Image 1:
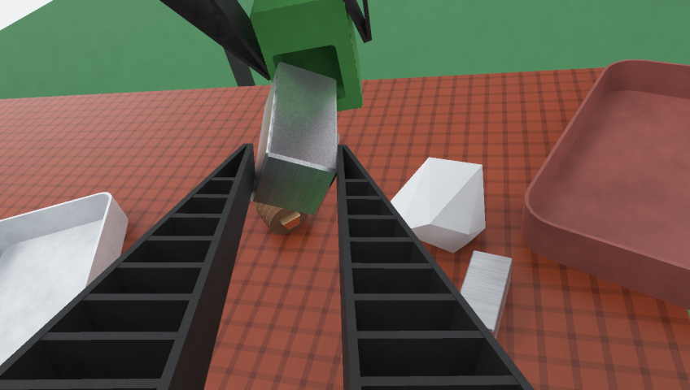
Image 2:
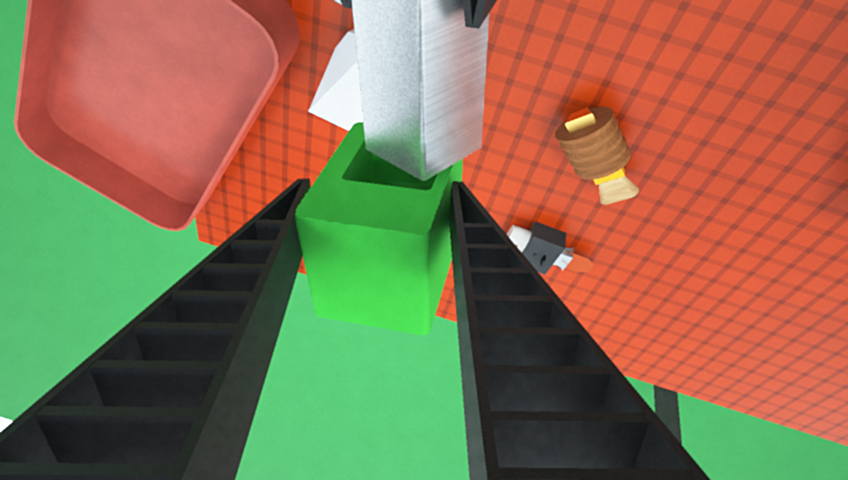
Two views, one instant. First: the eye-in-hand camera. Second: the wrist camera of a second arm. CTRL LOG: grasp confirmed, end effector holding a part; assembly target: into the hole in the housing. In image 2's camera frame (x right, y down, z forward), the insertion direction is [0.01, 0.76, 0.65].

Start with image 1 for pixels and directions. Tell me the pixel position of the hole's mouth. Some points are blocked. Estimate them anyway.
[310, 77]

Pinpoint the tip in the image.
[299, 93]

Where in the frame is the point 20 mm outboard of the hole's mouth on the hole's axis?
[309, 105]

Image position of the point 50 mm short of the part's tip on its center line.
[294, 172]

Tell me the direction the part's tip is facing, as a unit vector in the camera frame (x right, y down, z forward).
[-0.03, -0.73, 0.68]

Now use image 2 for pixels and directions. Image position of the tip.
[423, 150]

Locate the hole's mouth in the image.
[397, 160]

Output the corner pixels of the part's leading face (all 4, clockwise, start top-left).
[369, 151], [423, 123], [478, 149], [423, 181]

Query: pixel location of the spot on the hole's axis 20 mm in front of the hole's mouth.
[394, 98]

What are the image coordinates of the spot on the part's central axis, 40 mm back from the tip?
[421, 16]

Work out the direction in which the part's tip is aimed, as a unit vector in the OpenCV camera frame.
[0.01, 0.76, 0.65]

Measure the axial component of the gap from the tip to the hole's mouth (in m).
0.000 m

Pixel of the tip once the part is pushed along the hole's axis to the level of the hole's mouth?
[423, 150]

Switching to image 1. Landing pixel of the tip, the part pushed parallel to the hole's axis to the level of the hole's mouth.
[299, 93]

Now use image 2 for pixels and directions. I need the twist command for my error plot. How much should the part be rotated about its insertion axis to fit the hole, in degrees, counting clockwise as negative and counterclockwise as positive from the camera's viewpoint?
31.3°

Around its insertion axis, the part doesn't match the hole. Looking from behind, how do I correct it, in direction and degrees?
Counter-clockwise by 31.3°

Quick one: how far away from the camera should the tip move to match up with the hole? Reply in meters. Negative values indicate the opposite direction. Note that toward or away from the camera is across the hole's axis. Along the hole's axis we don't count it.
-0.005

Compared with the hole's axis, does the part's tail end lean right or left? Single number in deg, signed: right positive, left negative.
-0.1

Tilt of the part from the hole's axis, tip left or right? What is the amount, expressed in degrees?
Right, 0.1°

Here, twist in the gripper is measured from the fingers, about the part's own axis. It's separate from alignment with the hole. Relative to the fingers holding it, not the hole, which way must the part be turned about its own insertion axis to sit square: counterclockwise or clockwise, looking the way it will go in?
Counterclockwise

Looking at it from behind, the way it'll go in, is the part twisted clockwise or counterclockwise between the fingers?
clockwise

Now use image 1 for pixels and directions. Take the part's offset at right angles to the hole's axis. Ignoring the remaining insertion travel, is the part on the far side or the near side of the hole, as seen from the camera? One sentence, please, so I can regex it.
It is on the far side.

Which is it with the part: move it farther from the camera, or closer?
Move it closer to the camera, 8 mm.
